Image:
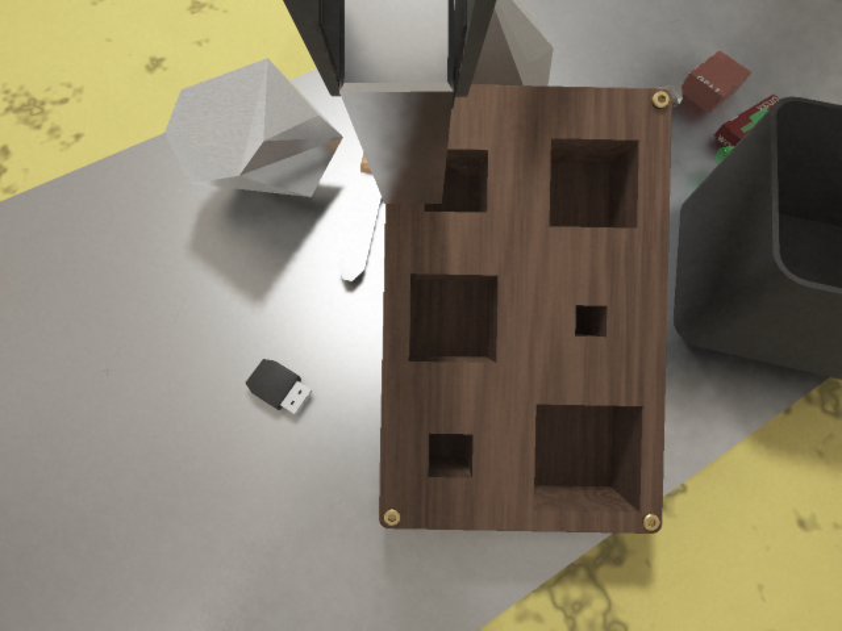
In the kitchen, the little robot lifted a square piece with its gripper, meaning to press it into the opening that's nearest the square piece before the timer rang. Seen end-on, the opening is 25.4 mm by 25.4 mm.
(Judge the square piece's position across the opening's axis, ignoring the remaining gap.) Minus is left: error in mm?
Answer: -17.2 mm

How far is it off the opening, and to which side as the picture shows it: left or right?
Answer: 17.2 mm to the left

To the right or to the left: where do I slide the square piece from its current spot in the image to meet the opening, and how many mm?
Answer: To the right, 17.2 mm

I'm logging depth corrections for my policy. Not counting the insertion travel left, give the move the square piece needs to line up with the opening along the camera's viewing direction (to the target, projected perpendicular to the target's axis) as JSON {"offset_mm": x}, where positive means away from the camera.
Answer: {"offset_mm": 2.5}

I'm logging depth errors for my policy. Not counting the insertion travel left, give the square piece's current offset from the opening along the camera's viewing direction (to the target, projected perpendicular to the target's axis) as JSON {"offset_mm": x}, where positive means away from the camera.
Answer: {"offset_mm": -2.5}
